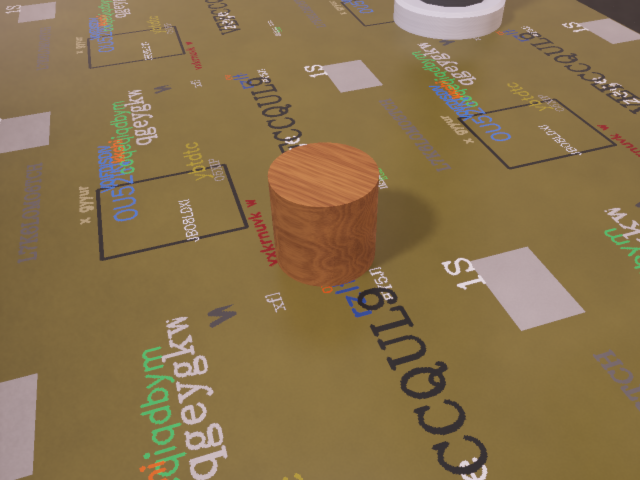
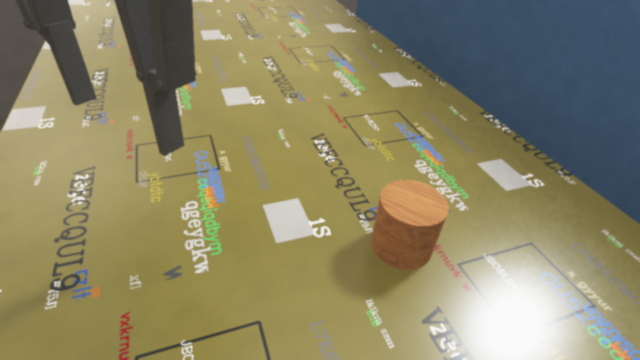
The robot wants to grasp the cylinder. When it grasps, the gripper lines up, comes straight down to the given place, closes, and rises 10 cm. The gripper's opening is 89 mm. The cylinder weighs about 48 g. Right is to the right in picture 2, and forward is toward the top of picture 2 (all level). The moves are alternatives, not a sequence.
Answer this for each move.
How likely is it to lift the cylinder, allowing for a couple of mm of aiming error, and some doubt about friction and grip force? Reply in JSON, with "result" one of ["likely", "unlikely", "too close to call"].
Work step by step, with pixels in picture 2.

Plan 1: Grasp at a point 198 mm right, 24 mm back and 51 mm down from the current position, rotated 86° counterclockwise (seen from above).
Open fingertips: (376, 252) and (436, 187)
Their height above the table: 31 mm
Way in: clear.
The fingers overlap it by 15 mm from their tips.
Width at the pads: 47 mm
Once gripped, the pads press on it head-on.
Weight: about 48 g
Center of mass: (407, 224), 0 mm horizontally from the middle of where it's gripped
The pads can hold that.
Answer: {"result": "likely"}

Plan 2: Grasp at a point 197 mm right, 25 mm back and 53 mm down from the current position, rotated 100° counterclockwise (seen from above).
Open fingertips: (391, 263) and (422, 184)
Their height above the table: 29 mm
Way in: clear.
The fingers overlap it by 16 mm from their tips.
Width at the pads: 47 mm
Once gripped, the pads press on it head-on.
Weight: about 48 g
Center of mass: (407, 224), 0 mm horizontally from the middle of where it's gripped
The pads can hold that.
Answer: {"result": "likely"}

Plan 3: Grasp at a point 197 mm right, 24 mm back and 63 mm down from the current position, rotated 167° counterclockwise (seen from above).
Open fingertips: (360, 196) and (456, 265)
Their height above the table: 19 mm
Way in: clear.
The fingers overlap it by 27 mm from their tips.
Width at the pads: 46 mm
Once gripped, the pads press on it head-on.
Weight: about 48 g
Center of mass: (407, 224), 2 mm horizontally from the middle of where it's gripped
The pads can hold that.
Answer: {"result": "likely"}

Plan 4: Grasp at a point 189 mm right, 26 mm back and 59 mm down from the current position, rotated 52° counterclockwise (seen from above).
Open fingertips: (338, 237) and (448, 216)
Their height above the table: 22 mm
Way in: clear.
The fingers overlap it by 23 mm from their tips.
Width at the pads: 47 mm
Once gripped, the pads press on it head-on.
Weight: about 48 g
Center of mass: (407, 224), 1 mm horizontally from the middle of where it's gripped
The pads can hold that.
Answer: {"result": "likely"}

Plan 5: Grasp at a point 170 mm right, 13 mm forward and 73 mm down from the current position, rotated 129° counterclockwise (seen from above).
Open fingertips: (354, 169) and (372, 242)
Their height above the table: 9 mm
Way in: a finger hits the cylinder at (390, 207).
Answer: {"result": "unlikely"}

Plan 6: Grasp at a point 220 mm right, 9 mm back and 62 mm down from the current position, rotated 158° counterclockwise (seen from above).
Open fingertips: (392, 182) and (478, 253)
Their height above the table: 19 mm
Way in: clear.
The fingers overlap it by 26 mm from their tips.
They meet a corner or a slope.
That's too steep for friction to hold.
Answer: {"result": "unlikely"}

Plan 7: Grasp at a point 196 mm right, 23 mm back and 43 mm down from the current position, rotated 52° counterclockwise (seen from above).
Open fingertips: (351, 217) and (463, 197)
Their height above the table: 39 mm
Way in: clear.
The fingers overlap it by 6 mm from their tips.
Width at the pads: 47 mm
Once gripped, the pads press on it head-on.
Weight: about 48 g
Center of mass: (407, 224), 2 mm horizontally from the middle of where it's gripped
The pads can hold that.
Answer: {"result": "likely"}

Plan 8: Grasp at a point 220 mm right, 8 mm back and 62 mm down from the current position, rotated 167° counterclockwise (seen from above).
Open fingertips: (387, 184) and (482, 248)
Their height above the table: 19 mm
Way in: clear.
The fingers overlap it by 26 mm from their tips.
They only catch its edge, so the first finger pushes it aside.
Answer: {"result": "unlikely"}
